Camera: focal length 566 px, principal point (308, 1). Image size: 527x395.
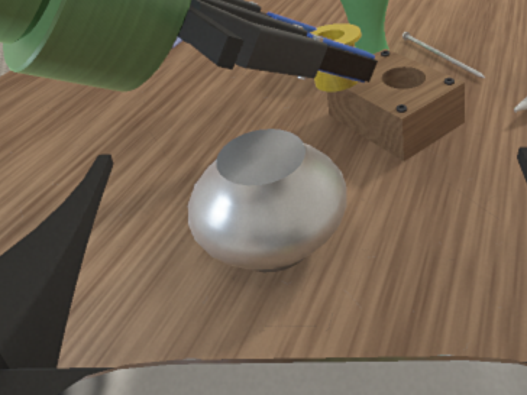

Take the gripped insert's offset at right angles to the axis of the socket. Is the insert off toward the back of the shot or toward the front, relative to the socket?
Toward the front

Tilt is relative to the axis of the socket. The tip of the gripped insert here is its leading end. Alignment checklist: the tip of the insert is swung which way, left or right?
right

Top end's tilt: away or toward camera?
away

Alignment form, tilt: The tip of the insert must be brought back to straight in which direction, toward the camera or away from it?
The tip must be brought back 4° away from the camera.

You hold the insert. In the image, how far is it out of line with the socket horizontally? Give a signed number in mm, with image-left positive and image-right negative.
+33.7 mm
